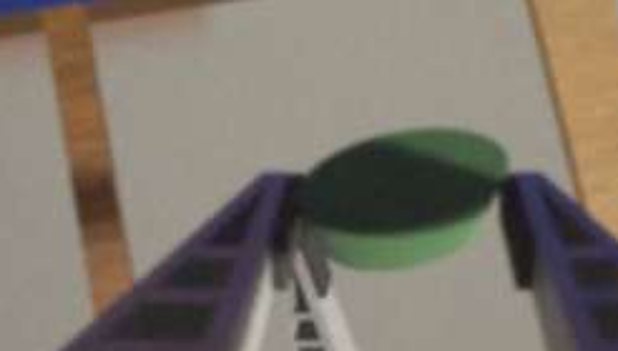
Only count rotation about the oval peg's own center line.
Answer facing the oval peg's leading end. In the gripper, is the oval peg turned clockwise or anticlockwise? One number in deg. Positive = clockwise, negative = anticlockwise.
12
